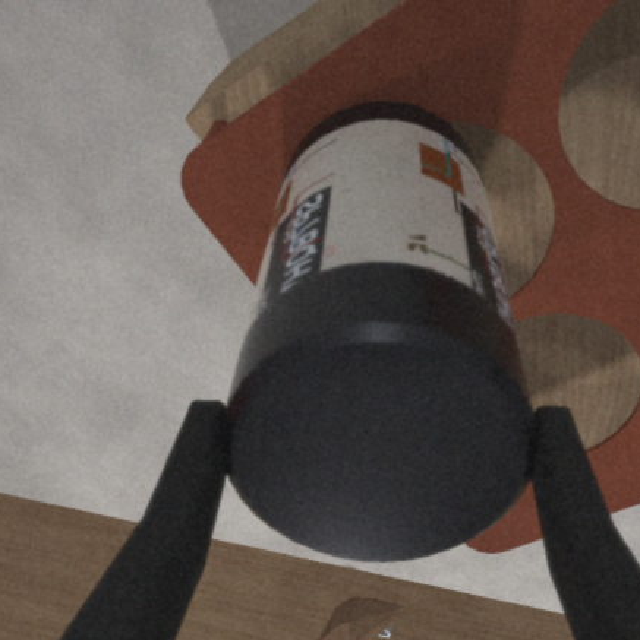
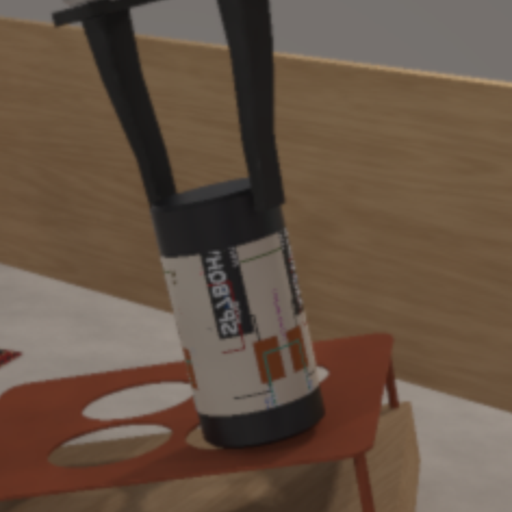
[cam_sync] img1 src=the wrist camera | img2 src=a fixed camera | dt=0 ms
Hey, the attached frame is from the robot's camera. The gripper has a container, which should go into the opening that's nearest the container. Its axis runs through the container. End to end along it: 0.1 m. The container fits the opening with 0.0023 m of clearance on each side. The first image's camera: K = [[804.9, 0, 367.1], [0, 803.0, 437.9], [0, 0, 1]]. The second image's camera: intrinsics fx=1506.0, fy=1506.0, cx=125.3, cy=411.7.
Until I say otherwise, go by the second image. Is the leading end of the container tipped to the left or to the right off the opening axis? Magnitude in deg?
Right, 2°
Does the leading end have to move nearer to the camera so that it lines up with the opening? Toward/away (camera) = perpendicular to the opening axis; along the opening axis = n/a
No
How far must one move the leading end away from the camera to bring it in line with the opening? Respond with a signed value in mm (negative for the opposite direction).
17.8
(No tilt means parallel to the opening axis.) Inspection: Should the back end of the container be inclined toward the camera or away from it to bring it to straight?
The back end should be inclined 2° toward the camera.
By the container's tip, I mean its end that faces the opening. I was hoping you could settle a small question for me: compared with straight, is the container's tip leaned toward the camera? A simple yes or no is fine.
Yes
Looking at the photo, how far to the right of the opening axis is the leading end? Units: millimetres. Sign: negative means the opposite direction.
6.1
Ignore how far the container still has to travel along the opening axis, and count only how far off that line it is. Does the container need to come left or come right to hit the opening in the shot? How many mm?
Left, 6.1 mm
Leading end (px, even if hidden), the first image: (383, 201)
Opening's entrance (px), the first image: (446, 229)
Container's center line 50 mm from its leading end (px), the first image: (381, 303)
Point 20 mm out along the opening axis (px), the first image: (447, 265)
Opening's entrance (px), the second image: (249, 425)
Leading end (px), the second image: (265, 428)
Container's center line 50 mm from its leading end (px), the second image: (238, 312)
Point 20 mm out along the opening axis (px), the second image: (241, 381)
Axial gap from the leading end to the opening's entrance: 3.0 mm
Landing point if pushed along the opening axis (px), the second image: (266, 435)
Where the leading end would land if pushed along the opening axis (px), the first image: (383, 196)
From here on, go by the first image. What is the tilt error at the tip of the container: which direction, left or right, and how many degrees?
Left, 3°
